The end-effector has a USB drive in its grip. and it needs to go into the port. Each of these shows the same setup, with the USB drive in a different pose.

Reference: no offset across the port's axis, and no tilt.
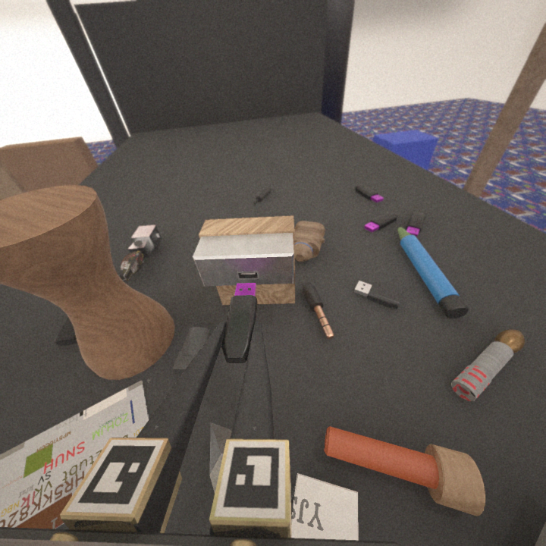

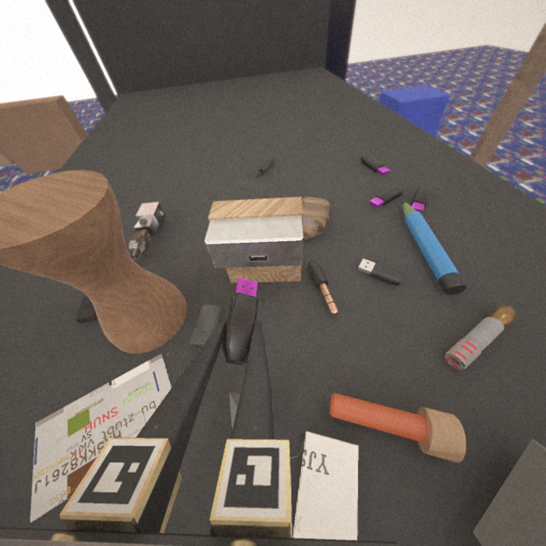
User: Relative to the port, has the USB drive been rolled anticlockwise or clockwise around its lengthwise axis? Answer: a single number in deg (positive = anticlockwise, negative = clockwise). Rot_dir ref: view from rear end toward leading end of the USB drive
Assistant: -26.1

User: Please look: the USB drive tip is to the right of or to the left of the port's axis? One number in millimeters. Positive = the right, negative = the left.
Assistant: -5.6

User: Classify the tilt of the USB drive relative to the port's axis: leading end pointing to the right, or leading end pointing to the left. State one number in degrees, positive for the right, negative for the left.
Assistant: 1.9

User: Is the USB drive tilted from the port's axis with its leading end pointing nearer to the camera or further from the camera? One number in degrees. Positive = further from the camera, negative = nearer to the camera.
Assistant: 1.0
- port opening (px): (258, 258)
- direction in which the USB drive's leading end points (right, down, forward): [0.04, -0.76, 0.65]

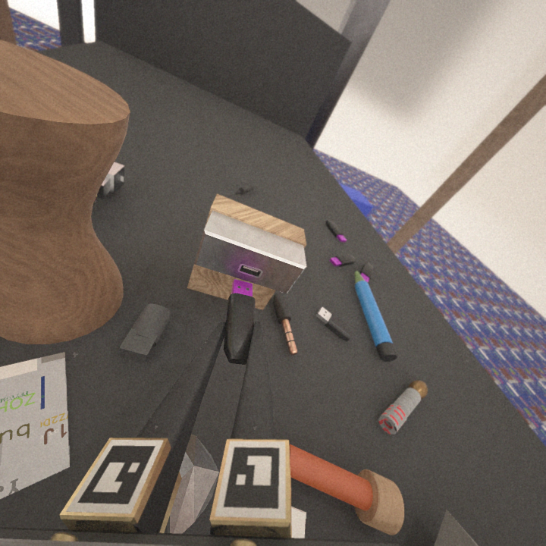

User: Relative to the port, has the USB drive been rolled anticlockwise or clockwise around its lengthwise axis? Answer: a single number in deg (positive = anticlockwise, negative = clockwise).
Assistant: -1.0

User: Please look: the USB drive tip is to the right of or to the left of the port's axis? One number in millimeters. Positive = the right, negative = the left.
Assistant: -3.8

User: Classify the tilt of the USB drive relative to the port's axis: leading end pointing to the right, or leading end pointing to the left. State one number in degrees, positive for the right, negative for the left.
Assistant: -4.8

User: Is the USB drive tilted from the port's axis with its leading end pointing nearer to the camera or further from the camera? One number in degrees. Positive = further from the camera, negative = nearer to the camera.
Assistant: -4.6
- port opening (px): (250, 271)
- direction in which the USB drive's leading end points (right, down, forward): [-0.06, -0.73, 0.68]

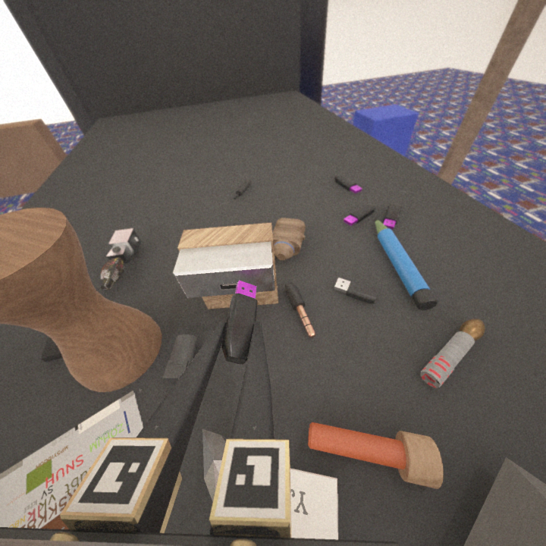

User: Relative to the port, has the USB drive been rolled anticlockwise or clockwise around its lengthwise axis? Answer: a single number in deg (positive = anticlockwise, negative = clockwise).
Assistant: -29.9

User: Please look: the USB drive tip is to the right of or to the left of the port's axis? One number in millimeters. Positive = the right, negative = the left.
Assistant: 11.0

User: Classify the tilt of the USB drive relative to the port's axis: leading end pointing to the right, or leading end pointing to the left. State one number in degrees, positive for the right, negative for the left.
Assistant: 4.9

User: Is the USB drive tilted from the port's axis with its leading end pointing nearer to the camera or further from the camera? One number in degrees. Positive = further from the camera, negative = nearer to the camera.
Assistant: 3.8
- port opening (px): (229, 286)
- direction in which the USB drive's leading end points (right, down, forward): [0.02, -0.68, 0.73]

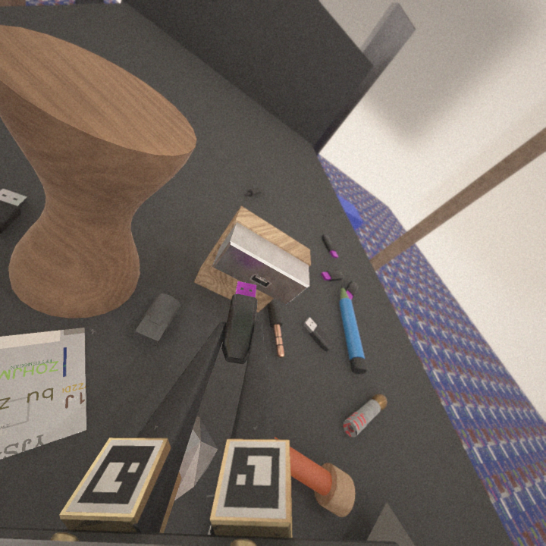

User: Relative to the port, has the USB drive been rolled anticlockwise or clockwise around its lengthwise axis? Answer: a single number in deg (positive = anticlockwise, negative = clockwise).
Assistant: 18.4

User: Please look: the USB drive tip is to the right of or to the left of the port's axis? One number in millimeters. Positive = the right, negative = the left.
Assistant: -8.6

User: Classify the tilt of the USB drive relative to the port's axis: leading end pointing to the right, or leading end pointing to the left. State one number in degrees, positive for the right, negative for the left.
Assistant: -3.0

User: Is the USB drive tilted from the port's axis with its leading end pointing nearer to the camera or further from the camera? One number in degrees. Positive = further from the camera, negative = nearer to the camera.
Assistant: -0.2
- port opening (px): (260, 281)
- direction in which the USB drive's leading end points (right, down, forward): [0.02, -0.68, 0.73]

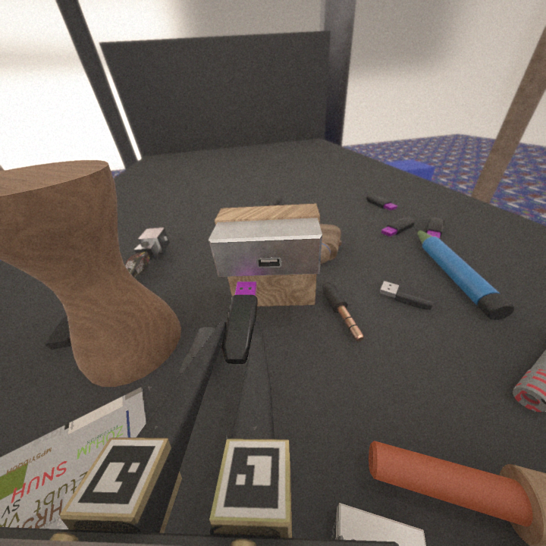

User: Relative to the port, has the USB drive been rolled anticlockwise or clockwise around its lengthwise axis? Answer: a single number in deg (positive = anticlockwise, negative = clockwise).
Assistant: 0.0

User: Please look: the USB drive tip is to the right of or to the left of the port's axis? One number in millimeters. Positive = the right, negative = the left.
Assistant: -11.4

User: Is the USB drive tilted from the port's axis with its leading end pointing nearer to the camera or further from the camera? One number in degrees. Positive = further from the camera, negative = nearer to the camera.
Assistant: -9.0
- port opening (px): (268, 262)
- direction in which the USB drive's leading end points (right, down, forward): [0.04, -0.71, 0.70]
